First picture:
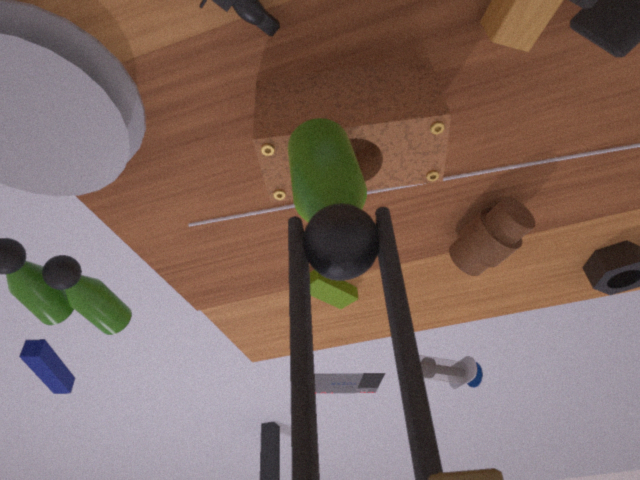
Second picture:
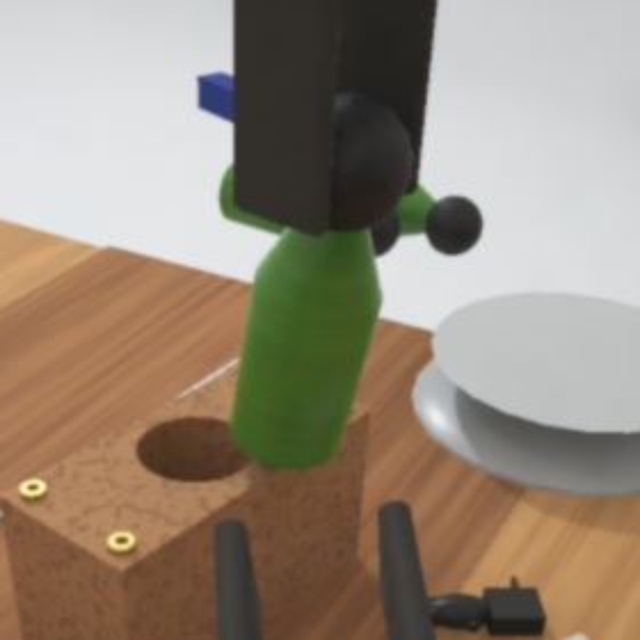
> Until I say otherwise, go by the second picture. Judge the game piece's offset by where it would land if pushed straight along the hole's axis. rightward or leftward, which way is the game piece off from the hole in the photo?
rightward
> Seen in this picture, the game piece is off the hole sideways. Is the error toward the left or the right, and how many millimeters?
Toward the right, 21.0 mm
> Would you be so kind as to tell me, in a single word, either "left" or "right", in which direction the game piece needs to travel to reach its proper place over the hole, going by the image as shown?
left
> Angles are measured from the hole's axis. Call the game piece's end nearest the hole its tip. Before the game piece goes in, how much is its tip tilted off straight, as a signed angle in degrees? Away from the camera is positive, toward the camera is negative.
+13°
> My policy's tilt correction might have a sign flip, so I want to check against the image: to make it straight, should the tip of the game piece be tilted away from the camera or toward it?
The tip should be tilted toward the camera.
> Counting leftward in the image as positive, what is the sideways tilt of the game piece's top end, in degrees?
-7°
